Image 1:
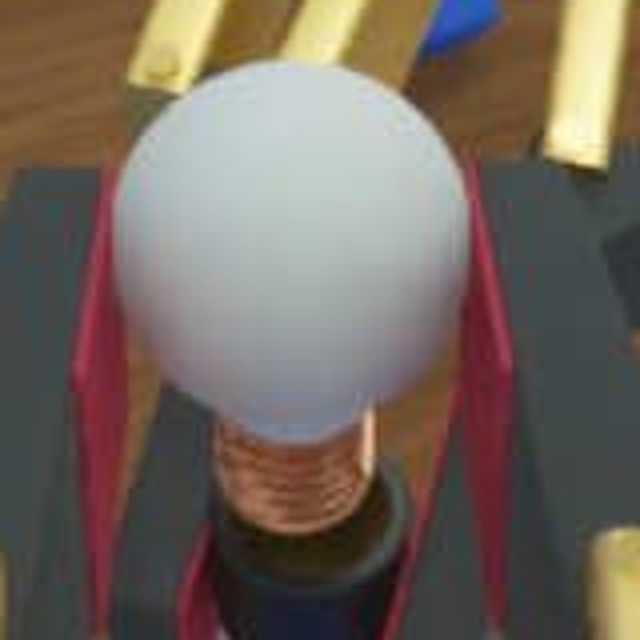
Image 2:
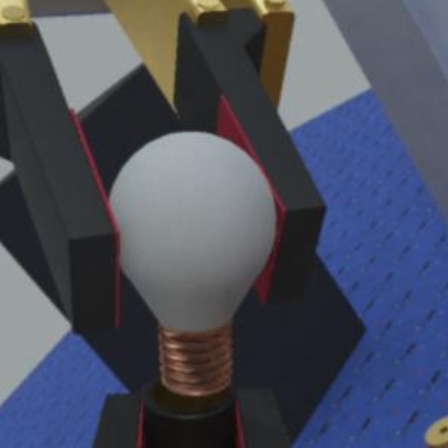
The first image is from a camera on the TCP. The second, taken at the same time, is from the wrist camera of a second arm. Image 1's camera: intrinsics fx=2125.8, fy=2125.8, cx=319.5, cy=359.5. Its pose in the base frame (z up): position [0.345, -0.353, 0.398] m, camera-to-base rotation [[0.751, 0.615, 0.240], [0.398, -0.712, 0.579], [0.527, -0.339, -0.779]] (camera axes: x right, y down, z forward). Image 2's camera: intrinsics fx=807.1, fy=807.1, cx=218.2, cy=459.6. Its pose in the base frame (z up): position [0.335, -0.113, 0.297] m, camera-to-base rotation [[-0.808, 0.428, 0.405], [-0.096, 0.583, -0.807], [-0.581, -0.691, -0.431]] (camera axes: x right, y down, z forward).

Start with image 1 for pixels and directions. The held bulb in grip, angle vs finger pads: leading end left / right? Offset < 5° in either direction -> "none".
none
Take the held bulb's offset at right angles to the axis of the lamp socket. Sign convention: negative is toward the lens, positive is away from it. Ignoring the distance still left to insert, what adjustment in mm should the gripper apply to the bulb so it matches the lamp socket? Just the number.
-1.4
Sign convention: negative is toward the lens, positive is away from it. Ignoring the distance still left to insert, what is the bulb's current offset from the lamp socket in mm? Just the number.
1.4
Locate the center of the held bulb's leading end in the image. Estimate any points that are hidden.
(294, 474)
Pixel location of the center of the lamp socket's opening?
(309, 506)
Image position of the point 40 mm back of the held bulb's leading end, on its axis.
(289, 168)
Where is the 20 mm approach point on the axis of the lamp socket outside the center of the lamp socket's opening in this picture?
(308, 370)
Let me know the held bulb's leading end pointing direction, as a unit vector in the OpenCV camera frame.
[0.00, 0.63, 0.78]
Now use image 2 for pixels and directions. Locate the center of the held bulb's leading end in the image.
(196, 380)
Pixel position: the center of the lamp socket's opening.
(188, 391)
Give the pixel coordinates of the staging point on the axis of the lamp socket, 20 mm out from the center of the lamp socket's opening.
(185, 297)
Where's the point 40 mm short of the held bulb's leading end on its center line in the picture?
(190, 171)
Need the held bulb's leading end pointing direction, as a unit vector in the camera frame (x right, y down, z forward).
[0.01, 0.81, 0.59]
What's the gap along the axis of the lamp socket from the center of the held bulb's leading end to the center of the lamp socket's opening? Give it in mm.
3.1 mm
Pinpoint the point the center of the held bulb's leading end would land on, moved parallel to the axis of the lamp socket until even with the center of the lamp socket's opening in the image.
(197, 393)
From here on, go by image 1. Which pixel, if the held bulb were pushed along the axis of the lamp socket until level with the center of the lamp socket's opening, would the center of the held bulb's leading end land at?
(295, 494)
